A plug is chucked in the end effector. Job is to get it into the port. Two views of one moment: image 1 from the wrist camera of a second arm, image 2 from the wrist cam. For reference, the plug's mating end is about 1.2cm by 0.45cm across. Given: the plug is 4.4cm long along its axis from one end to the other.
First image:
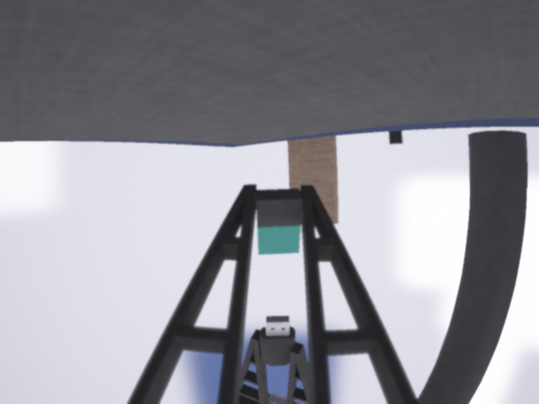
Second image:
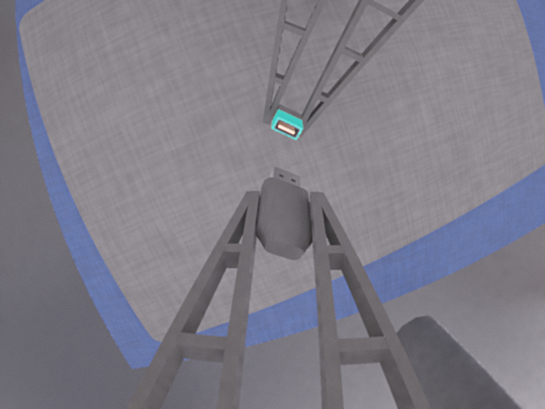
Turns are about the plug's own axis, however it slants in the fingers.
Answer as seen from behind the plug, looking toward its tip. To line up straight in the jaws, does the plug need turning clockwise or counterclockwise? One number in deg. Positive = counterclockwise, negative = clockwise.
24
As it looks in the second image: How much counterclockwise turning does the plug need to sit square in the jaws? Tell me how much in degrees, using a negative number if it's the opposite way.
24
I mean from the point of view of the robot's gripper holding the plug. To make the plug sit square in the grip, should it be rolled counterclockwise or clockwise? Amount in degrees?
24° counterclockwise
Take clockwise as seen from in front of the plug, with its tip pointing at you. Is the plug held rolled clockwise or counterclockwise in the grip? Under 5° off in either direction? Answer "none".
Counterclockwise
